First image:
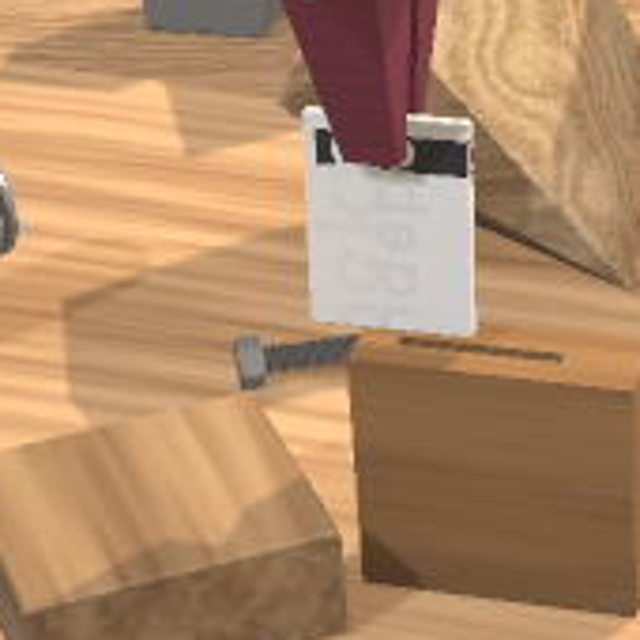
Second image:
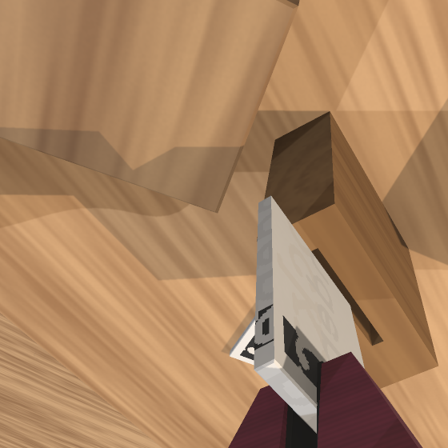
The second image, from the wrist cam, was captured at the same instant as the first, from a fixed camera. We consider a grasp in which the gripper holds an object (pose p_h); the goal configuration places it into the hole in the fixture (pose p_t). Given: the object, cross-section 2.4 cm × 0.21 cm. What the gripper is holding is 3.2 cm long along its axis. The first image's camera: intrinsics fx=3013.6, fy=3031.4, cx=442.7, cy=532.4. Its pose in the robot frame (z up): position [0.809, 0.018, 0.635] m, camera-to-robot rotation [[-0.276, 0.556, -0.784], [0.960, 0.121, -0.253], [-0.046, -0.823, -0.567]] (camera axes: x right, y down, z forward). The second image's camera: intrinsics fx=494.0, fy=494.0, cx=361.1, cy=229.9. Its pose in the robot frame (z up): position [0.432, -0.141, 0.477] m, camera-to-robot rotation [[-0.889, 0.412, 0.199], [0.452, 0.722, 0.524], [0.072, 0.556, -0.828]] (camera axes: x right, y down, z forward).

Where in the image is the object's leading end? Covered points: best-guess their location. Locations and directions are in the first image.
(392, 327)

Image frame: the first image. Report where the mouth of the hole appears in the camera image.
(479, 349)

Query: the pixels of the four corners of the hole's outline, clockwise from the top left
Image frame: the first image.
(400, 336), (564, 354), (560, 362), (395, 344)

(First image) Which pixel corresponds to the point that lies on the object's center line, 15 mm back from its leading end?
(390, 229)

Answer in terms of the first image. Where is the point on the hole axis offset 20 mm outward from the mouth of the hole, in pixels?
(474, 225)

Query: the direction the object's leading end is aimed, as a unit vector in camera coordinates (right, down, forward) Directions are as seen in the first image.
[0.02, 0.88, 0.48]

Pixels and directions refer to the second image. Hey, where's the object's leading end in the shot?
(307, 257)

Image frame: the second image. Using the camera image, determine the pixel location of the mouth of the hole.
(347, 300)

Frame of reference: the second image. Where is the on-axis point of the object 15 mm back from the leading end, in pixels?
(316, 322)

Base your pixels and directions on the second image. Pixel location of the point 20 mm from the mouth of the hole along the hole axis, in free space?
(353, 398)

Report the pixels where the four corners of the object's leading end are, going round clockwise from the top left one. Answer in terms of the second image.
(258, 202), (271, 195), (350, 304), (339, 310)

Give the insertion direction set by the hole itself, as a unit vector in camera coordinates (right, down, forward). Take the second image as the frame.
[-0.07, -0.56, 0.83]

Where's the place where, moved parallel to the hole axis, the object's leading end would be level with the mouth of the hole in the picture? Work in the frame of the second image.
(308, 248)

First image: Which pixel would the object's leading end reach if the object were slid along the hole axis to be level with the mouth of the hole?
(393, 340)

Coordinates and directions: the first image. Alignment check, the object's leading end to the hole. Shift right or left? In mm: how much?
Right, 12.2 mm

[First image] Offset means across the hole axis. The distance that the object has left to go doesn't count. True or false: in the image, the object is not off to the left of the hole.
False

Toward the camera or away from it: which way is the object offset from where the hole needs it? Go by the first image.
Away

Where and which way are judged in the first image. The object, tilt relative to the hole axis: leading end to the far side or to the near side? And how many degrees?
Near side, 6°

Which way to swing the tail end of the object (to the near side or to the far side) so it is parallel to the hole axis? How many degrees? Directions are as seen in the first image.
Near side, 6°

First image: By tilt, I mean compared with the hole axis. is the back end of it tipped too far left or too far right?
right

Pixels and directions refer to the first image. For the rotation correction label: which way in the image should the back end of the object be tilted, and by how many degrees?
Left, 2°
